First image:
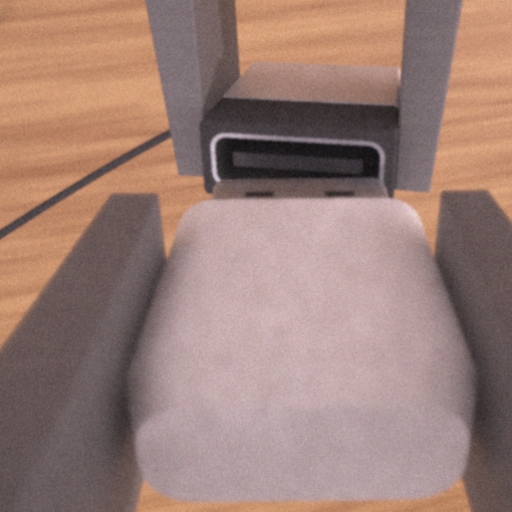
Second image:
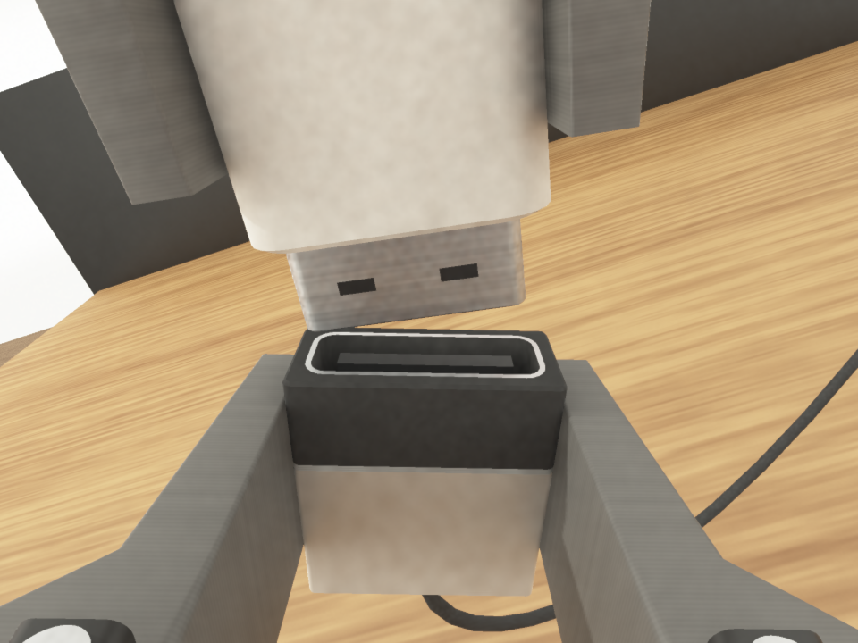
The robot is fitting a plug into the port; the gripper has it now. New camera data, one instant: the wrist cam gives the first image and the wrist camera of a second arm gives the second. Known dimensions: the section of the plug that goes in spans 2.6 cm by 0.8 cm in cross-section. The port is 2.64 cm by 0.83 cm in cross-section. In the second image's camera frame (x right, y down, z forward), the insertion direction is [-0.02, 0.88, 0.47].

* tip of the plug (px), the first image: (299, 201)
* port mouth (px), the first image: (295, 165)
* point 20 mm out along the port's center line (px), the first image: (269, 231)
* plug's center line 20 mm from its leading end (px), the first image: (300, 281)
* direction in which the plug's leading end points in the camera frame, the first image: [-0.01, -0.41, 0.91]
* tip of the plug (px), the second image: (415, 305)
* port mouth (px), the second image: (425, 353)
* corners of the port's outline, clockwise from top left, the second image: (321, 334), (530, 338), (542, 375), (307, 371)
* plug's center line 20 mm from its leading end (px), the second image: (385, 134)
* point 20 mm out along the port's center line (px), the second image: (429, 185)
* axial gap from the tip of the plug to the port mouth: 0.45 cm
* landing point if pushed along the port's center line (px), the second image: (415, 337)
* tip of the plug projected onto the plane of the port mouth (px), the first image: (304, 187)
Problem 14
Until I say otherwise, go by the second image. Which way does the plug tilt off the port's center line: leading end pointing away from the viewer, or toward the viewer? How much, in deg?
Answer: 1° toward
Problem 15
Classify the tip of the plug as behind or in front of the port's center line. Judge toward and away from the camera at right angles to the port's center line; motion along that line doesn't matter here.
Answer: behind
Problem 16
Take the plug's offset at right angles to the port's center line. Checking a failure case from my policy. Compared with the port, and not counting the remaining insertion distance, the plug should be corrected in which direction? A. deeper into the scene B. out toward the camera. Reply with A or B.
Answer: B
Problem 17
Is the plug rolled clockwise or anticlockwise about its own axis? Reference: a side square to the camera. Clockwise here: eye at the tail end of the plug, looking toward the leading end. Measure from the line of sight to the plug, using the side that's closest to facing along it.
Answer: clockwise
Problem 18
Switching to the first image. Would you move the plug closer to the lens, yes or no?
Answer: Yes
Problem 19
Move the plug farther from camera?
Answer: No
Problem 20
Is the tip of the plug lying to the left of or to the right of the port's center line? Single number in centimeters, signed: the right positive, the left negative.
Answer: 0.25
